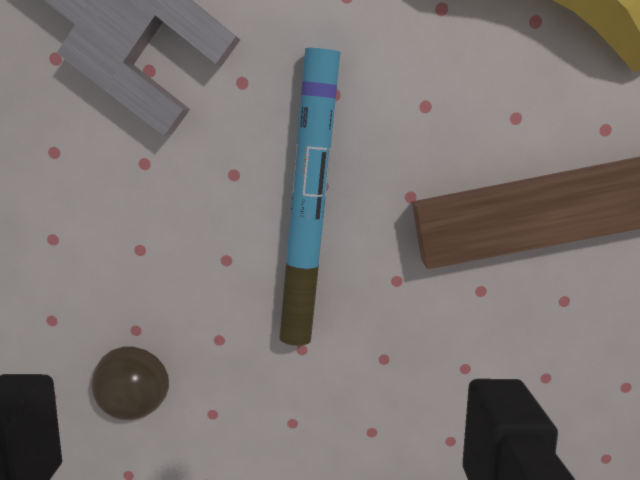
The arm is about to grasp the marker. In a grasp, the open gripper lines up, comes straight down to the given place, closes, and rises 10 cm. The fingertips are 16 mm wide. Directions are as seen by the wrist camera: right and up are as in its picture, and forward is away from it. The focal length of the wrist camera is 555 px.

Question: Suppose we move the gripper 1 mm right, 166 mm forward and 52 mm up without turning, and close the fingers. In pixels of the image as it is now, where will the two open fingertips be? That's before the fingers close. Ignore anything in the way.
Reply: (224, 199) and (376, 201)

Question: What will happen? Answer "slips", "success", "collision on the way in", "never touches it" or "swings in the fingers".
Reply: success

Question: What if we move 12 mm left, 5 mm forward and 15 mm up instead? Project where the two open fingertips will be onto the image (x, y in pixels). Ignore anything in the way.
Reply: (8, 330) and (393, 334)

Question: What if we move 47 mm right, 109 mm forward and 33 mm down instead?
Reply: (318, 413) and (512, 415)

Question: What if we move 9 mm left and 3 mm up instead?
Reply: (9, 404) and (415, 408)
